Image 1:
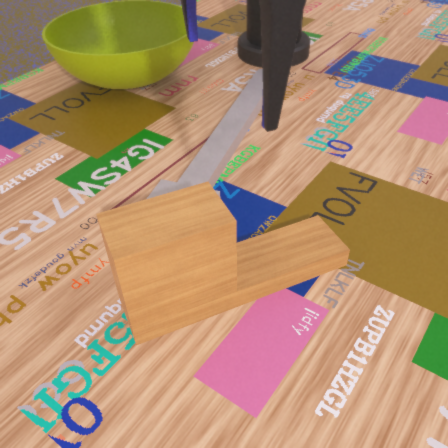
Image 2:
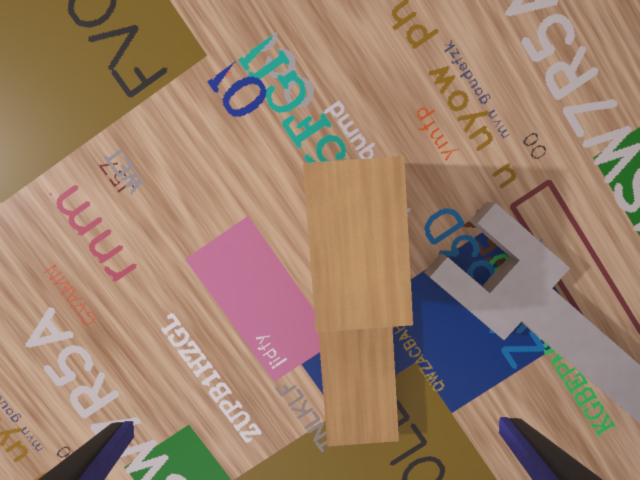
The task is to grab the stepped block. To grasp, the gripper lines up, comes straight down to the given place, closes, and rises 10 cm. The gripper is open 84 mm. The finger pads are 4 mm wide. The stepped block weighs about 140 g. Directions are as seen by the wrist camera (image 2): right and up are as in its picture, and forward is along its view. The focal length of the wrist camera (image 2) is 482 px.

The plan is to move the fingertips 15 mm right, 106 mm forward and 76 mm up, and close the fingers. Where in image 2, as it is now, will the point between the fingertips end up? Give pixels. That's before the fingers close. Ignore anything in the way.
(352, 166)

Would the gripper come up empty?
No.

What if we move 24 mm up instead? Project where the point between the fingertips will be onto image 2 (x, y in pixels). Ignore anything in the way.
(317, 323)

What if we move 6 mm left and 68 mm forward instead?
(302, 355)

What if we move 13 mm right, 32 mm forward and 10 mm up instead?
(360, 352)
